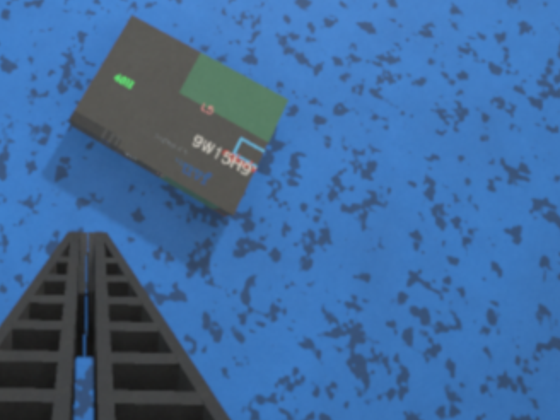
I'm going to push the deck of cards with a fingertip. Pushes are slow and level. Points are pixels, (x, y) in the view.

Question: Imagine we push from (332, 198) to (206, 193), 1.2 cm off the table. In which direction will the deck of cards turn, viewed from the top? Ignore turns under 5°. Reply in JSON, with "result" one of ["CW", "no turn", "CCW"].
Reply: {"result": "CW"}
